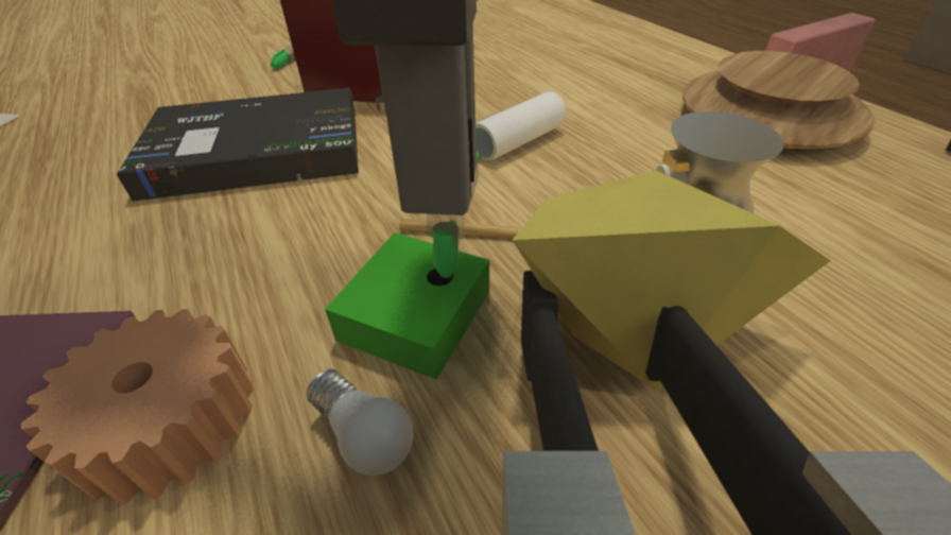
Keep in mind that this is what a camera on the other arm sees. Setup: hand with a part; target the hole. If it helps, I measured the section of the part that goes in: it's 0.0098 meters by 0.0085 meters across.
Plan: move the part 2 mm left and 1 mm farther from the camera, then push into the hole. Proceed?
No. Swing the part's back end 3 degrees left and 5 degrees closer to the camera, pivoting on its leading end. Then make that move, and push it straight in.
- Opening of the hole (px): (440, 276)
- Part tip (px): (446, 273)
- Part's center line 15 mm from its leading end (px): (445, 237)
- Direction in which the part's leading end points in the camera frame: [-0.02, 0.80, 0.61]
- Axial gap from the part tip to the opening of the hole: 2 mm
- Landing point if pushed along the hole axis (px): (446, 278)
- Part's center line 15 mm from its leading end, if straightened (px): (443, 240)
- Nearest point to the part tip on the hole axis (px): (439, 272)
